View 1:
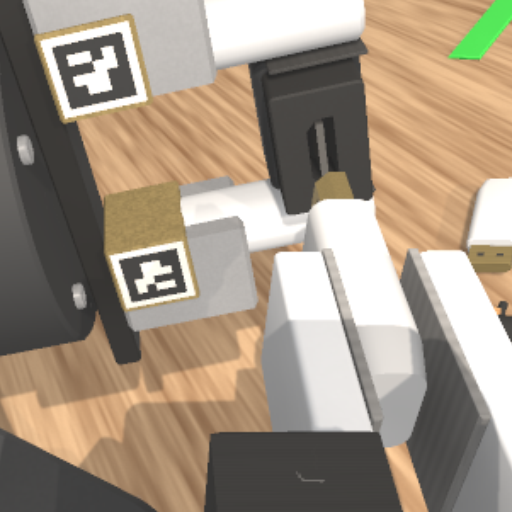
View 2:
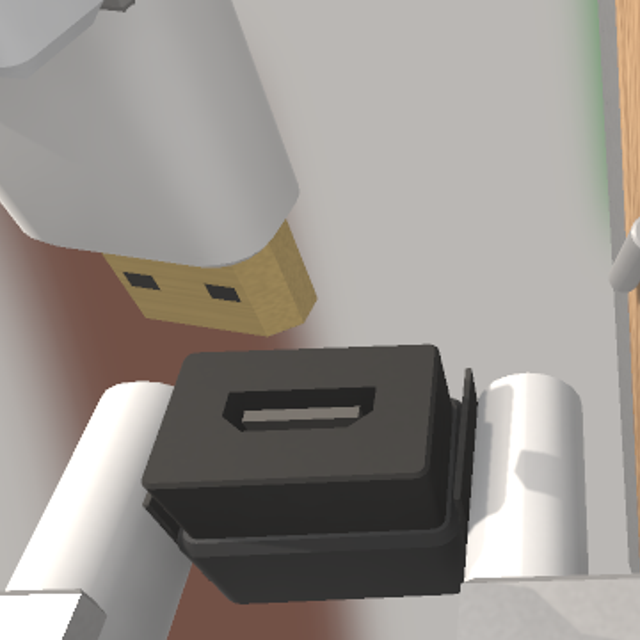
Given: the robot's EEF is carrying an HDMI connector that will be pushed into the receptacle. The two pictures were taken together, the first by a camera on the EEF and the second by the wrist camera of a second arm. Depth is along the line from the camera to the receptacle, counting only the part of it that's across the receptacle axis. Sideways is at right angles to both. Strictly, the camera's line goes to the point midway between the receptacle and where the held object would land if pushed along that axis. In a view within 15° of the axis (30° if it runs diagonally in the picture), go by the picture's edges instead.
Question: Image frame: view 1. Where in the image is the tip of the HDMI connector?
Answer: [324, 206]

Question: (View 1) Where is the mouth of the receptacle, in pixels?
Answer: [323, 152]

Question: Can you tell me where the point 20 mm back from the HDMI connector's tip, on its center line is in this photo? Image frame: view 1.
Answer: [348, 287]

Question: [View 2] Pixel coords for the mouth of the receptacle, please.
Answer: [298, 409]

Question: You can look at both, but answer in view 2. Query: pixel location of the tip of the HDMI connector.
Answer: [221, 308]

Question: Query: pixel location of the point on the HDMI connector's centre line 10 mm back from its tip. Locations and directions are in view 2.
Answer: [160, 198]

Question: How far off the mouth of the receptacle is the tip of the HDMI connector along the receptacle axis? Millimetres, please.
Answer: 16.0 mm

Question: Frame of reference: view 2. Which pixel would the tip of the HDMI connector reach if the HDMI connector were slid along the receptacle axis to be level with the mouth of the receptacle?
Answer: [289, 431]

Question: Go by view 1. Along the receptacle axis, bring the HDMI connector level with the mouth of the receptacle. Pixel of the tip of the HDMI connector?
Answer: [308, 154]

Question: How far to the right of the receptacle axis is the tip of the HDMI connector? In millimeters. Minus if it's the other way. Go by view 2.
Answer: -1.7

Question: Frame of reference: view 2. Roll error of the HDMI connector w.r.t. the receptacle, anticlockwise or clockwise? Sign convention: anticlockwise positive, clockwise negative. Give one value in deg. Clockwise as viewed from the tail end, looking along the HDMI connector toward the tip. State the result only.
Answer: -14

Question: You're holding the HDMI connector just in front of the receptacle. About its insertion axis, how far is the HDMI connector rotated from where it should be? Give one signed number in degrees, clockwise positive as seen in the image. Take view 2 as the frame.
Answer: +14°

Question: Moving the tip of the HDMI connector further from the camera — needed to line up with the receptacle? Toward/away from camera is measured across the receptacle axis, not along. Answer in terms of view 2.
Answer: yes

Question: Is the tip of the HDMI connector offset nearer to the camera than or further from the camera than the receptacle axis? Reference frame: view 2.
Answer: nearer
